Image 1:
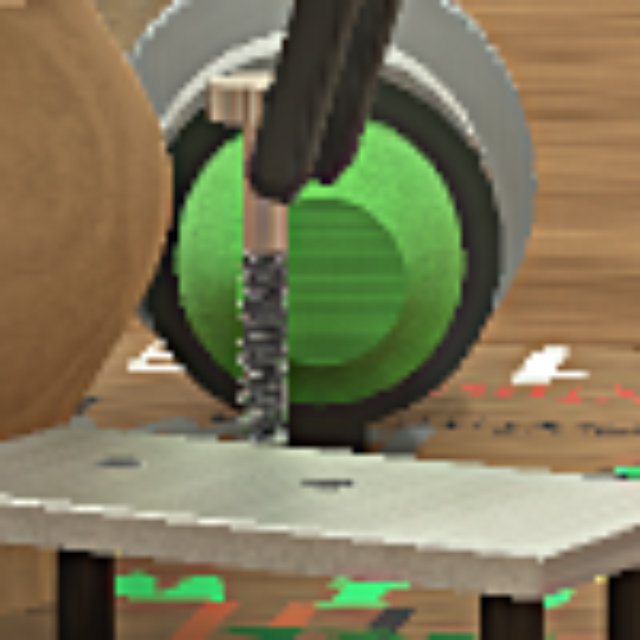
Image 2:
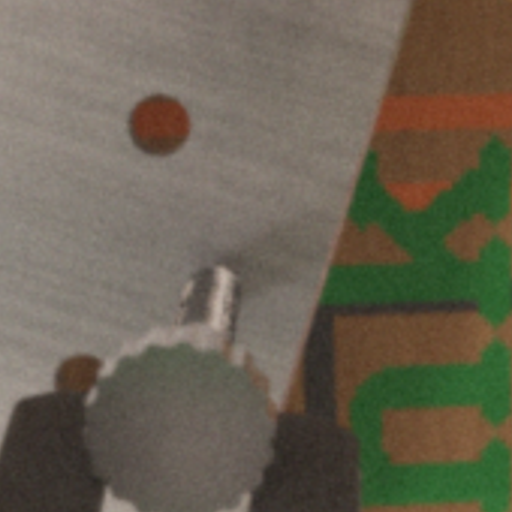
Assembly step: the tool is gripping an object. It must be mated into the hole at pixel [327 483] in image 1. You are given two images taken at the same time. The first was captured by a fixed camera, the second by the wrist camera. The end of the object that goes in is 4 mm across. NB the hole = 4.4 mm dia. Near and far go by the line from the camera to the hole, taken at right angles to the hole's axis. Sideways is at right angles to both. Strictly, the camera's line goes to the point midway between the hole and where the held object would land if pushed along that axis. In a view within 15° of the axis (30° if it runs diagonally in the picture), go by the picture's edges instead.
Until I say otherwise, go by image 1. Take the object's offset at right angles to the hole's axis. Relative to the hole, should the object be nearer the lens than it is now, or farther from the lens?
Nearer
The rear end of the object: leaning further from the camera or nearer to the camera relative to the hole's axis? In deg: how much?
0 deg
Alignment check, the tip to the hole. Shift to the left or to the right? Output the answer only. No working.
Right
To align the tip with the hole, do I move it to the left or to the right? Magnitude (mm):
Right, 5.2 mm
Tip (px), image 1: (264, 438)
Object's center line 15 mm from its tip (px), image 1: (265, 259)
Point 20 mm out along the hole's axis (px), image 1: (327, 240)
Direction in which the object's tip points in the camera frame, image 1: [0.00, 0.99, 0.12]
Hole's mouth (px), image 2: (83, 382)
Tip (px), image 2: (213, 292)
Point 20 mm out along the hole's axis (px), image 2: (37, 480)
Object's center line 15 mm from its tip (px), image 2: (198, 351)
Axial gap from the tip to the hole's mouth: 1.8 mm
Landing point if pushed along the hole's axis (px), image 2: (214, 286)
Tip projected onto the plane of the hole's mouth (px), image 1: (264, 460)
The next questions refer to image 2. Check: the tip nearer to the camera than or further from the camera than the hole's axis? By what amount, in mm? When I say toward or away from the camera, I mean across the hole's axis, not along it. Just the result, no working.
Nearer, 10.2 mm
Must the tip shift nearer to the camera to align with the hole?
No
